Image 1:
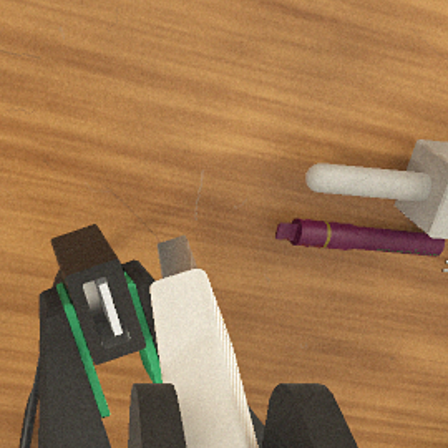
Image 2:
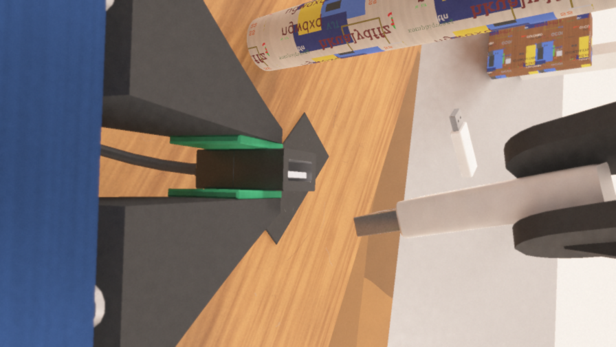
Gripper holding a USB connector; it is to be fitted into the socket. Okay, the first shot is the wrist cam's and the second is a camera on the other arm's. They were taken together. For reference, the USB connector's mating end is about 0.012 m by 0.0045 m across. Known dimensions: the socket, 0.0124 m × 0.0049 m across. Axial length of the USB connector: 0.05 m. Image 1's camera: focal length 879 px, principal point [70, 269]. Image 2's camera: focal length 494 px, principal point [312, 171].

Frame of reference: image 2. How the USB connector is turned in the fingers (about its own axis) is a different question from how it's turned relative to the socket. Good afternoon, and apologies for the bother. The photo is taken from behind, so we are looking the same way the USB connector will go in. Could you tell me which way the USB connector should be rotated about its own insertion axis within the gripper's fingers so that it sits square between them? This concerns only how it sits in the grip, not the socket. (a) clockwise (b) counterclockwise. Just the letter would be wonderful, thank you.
a
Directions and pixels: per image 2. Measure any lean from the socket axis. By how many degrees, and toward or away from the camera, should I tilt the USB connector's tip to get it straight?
13 degrees, toward the camera.
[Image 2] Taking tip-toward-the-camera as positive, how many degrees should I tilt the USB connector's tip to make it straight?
13 degrees
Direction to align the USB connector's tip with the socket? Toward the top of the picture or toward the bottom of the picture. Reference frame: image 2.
Up
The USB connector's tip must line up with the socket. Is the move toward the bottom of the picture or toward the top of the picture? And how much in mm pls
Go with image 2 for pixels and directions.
Up, 11.9 mm
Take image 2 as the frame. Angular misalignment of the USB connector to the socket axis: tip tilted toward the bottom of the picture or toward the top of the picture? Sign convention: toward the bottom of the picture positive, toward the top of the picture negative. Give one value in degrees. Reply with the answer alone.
11
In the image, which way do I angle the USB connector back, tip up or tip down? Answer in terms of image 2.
Tip up
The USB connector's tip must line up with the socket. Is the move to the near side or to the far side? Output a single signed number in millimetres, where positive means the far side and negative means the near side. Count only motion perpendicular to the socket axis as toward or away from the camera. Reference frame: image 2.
-8.4
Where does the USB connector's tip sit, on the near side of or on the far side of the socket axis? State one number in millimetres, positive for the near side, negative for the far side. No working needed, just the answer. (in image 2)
-8.4
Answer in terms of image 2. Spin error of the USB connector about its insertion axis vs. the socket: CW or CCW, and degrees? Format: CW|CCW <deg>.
CCW 5
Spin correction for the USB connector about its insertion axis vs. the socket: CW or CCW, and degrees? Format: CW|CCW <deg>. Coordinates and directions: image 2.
CW 5
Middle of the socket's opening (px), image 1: [106, 312]
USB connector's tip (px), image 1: [182, 270]
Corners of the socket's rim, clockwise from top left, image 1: [81, 284], [110, 274], [130, 340], [103, 349]
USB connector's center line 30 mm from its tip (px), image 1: [209, 405]
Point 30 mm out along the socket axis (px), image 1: [143, 387]
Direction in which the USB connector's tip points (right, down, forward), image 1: [0.00, -0.54, 0.84]
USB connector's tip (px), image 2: [368, 223]
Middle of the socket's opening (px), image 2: [300, 171]
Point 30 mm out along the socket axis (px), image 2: [428, 172]
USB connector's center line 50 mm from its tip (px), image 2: [606, 185]
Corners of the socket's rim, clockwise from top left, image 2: [288, 158], [312, 162], [311, 182], [288, 180]
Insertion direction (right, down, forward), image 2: [-0.91, -0.01, 0.42]
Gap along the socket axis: 14.2 mm
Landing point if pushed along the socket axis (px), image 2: [313, 220]
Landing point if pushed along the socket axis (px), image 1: [161, 245]
